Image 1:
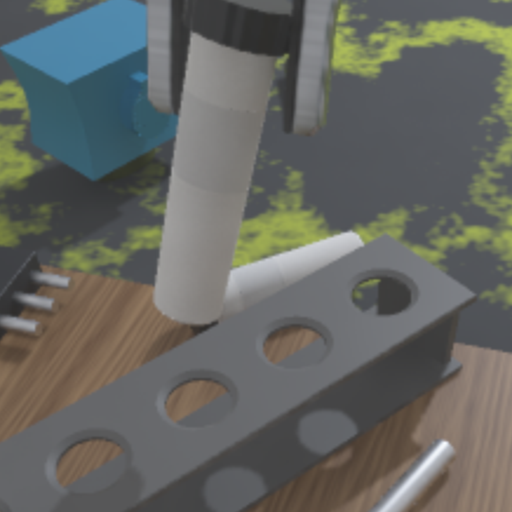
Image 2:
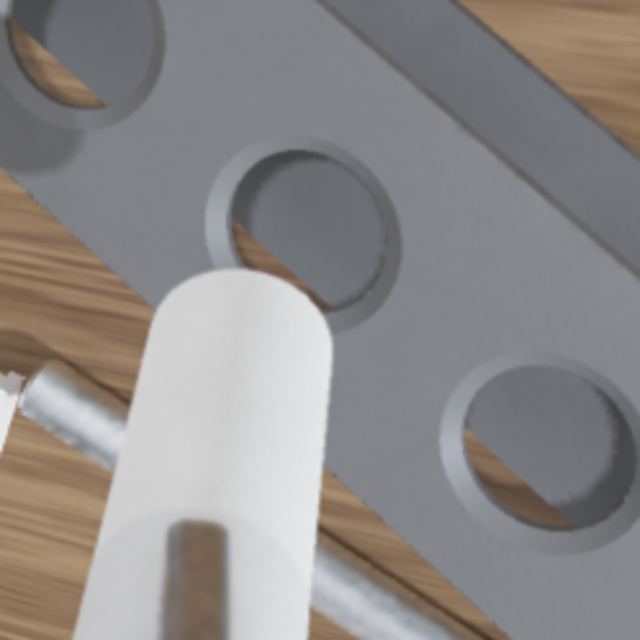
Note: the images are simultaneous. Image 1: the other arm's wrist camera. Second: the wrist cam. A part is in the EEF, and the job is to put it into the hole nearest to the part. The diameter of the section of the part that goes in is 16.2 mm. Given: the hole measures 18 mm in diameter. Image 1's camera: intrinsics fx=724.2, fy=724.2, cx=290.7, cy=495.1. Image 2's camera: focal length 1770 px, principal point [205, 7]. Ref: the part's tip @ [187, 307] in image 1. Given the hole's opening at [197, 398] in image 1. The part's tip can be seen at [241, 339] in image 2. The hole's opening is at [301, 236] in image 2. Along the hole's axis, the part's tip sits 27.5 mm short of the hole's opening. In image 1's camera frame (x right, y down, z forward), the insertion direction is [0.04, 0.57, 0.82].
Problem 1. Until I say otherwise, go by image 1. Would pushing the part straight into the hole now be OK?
No. Swing the part's back end 19 deg left and 7 deg toward the camera, pivoting on its tip. Move the part 2 mm left and 3 mm toward the camera. Then push it straight in.
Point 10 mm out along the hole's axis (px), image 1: [191, 372]
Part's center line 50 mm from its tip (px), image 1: [228, 80]
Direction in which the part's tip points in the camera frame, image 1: [-0.25, 0.70, 0.67]
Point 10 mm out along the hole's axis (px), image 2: [267, 267]
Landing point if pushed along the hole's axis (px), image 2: [338, 243]
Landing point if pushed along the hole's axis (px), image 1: [203, 388]
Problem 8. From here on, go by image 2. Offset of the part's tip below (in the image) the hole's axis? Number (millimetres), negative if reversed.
0
